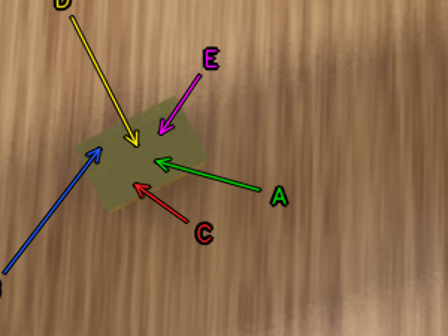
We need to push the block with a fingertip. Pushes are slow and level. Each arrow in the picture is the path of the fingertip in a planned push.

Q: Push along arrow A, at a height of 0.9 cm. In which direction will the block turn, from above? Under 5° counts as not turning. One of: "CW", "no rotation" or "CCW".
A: CCW
